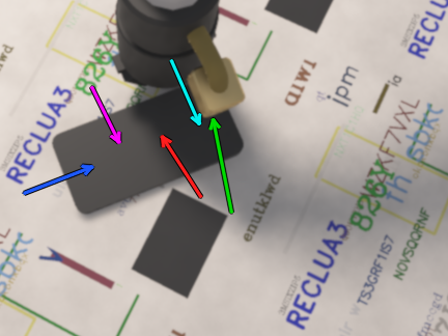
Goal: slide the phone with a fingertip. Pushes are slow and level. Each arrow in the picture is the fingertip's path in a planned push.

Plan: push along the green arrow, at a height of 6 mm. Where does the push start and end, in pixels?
From (231, 211) to (213, 119)

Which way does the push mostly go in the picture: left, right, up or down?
up

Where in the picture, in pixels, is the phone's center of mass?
(147, 144)

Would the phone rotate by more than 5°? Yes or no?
Yes
